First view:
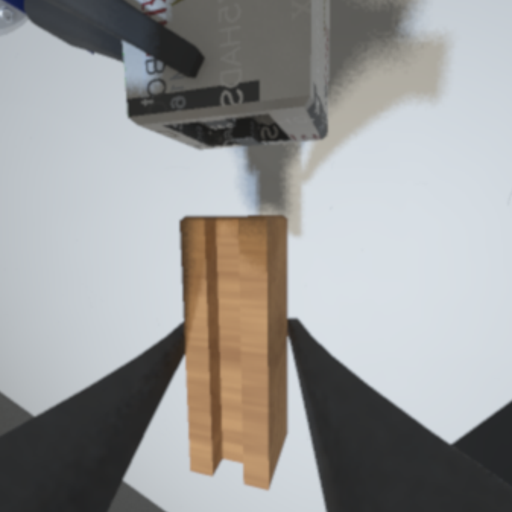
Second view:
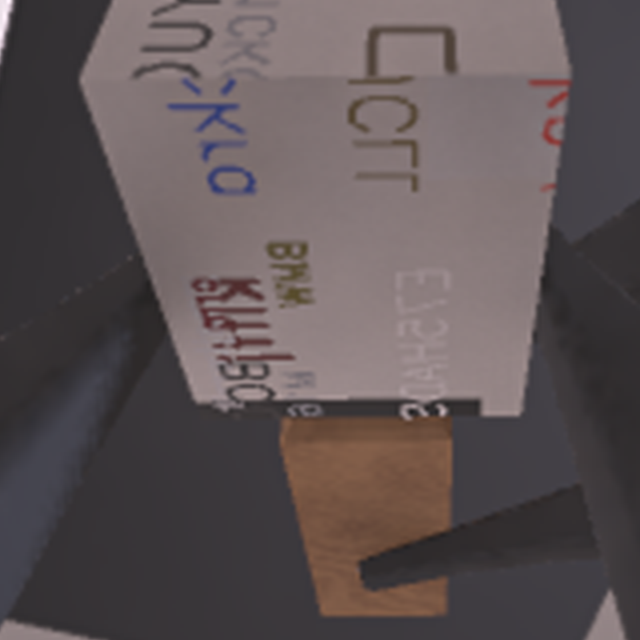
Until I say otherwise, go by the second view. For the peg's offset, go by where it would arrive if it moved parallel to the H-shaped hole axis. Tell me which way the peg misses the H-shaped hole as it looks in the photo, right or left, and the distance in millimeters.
Left, 2 millimeters

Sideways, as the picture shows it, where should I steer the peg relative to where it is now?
Further right
